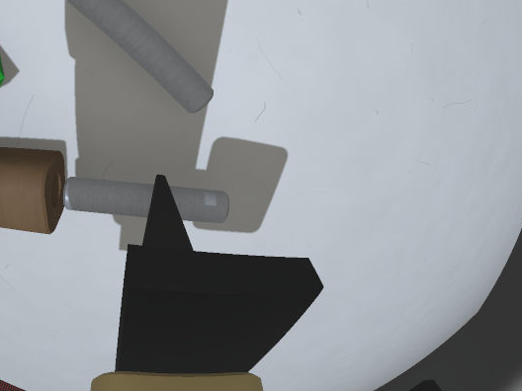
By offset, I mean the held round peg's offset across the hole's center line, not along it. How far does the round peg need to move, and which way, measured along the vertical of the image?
0.8 mm toward the top
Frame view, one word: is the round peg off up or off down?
down
